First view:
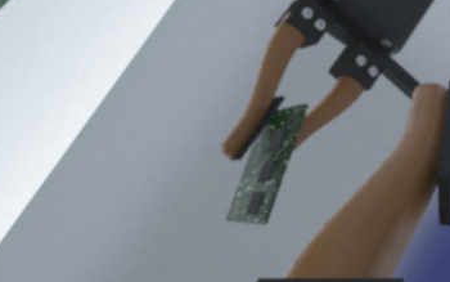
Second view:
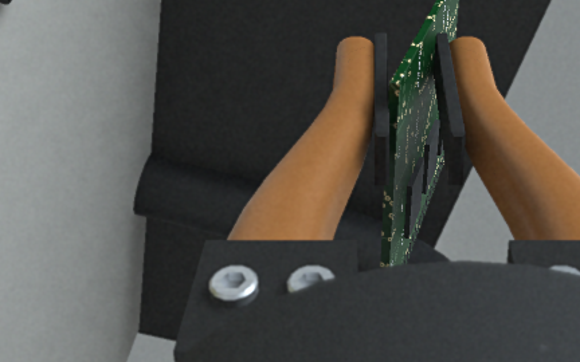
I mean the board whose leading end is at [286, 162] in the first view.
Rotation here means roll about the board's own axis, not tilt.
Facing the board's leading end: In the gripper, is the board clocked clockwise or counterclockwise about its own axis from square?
counterclockwise
